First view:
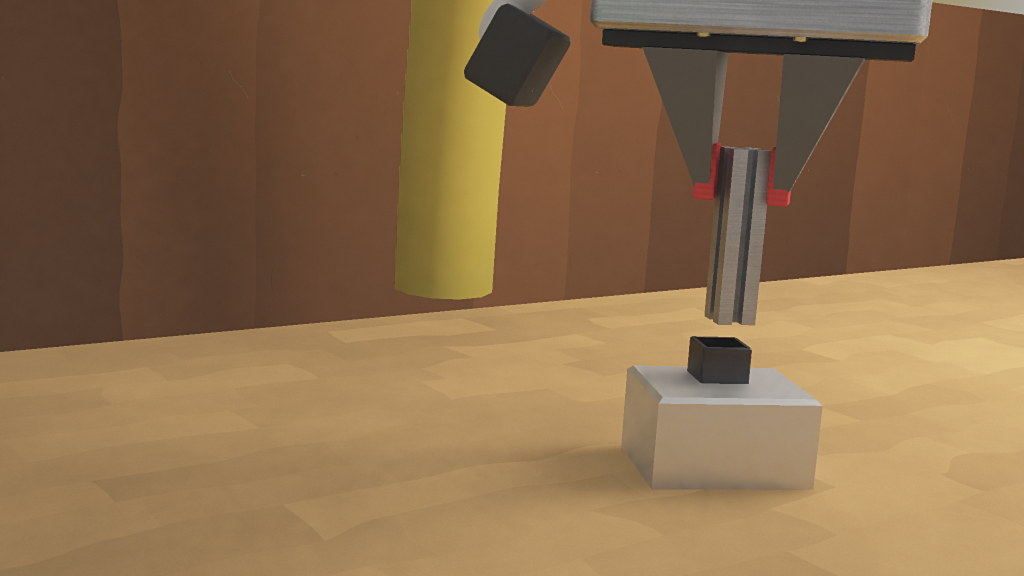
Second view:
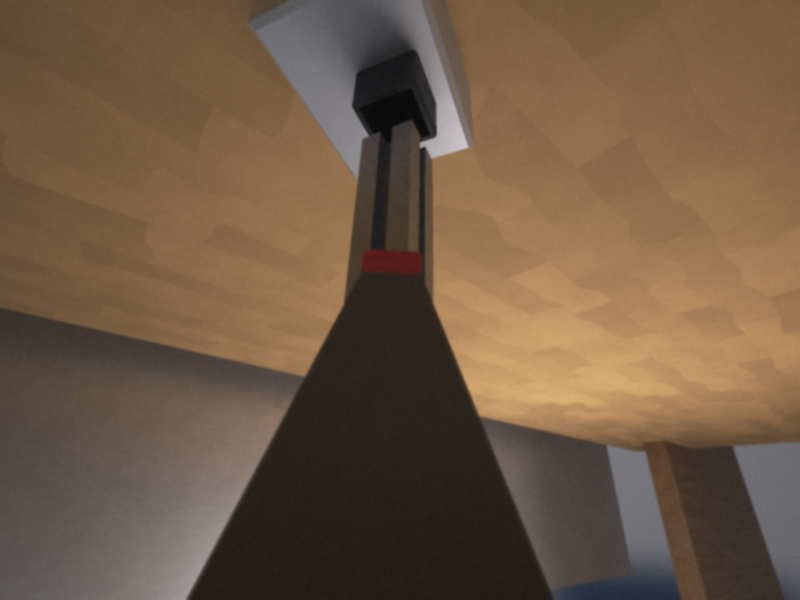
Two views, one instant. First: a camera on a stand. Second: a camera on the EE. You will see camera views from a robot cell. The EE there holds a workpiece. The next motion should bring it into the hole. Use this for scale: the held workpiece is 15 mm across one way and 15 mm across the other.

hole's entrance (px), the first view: (720, 342)
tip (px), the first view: (729, 320)
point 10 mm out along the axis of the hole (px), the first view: (723, 317)
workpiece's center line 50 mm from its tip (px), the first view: (741, 191)
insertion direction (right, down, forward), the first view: [-0.06, 0.98, 0.19]
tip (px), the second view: (398, 149)
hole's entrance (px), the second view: (395, 121)
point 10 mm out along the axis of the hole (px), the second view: (394, 146)
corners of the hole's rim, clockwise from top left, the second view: (358, 107), (411, 88), (430, 134), (382, 150)
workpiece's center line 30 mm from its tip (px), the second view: (394, 235)
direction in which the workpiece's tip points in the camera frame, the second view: [0.03, -0.89, 0.46]
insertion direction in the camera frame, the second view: [0.03, -0.89, 0.46]
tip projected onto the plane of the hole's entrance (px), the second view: (399, 129)
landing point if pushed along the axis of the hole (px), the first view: (727, 342)
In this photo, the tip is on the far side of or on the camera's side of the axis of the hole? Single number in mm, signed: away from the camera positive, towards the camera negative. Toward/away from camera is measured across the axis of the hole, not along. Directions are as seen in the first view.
0.9
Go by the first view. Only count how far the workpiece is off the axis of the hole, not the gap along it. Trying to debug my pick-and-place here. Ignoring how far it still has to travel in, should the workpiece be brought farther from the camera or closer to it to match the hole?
Closer
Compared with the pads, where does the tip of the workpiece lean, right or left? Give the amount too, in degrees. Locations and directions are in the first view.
0°
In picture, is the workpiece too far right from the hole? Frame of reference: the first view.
Yes
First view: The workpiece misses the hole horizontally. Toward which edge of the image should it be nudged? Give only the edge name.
left
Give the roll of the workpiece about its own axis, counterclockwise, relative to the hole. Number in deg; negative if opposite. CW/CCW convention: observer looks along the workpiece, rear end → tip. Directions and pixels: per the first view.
3
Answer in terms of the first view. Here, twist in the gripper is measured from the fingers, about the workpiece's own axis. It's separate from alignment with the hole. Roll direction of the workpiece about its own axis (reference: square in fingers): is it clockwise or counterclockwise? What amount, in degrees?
counterclockwise, 28°
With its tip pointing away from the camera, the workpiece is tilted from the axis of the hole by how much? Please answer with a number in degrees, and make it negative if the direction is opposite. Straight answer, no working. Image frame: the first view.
0
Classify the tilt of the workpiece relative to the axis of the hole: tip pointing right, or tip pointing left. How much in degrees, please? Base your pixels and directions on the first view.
0°
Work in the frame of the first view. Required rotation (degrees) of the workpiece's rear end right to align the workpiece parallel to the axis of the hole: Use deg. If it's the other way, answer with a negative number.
0
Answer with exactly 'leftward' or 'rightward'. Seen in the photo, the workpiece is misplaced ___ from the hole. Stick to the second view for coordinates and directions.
rightward
